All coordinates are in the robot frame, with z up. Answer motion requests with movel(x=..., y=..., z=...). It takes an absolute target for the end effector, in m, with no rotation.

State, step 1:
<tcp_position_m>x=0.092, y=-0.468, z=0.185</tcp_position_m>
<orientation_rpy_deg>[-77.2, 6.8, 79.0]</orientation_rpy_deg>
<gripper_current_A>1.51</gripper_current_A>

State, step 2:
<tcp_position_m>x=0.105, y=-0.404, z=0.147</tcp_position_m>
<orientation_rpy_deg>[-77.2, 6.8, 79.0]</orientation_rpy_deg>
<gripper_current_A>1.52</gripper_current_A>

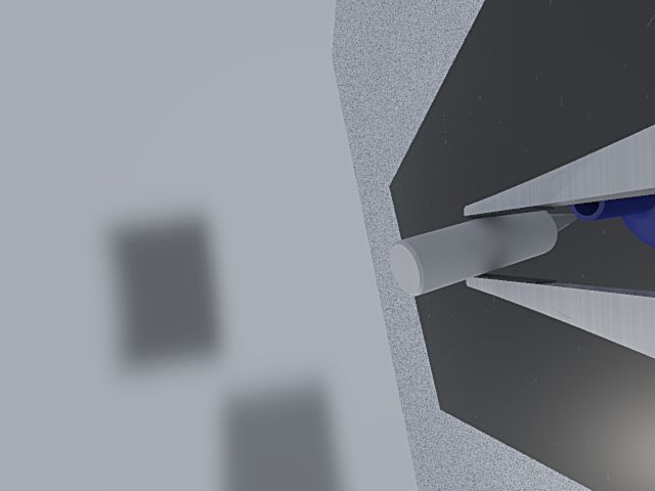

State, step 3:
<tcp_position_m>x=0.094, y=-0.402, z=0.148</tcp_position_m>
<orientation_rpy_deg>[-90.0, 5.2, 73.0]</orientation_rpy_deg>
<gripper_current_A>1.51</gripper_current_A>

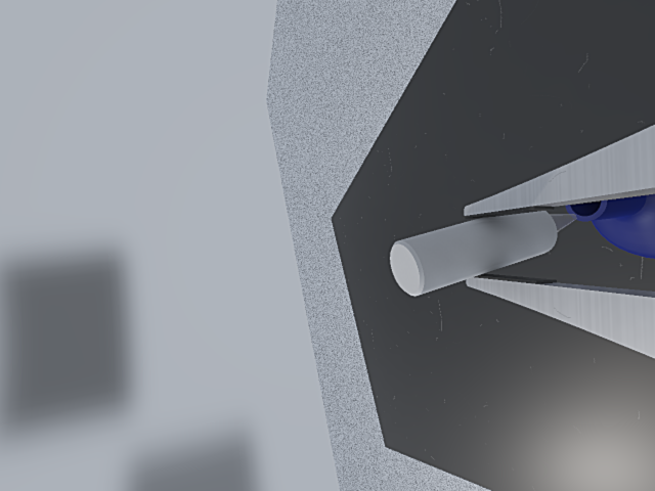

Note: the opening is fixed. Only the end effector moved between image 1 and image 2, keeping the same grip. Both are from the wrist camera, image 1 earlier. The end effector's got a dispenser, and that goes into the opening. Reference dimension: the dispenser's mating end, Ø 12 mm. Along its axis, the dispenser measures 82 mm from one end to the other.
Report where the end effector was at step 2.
x=0.105, y=-0.404, z=0.147
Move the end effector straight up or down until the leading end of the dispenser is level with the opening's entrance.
movel(x=0.094, y=-0.402, z=0.141)
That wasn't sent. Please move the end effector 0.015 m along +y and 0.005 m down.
movel(x=0.094, y=-0.387, z=0.143)
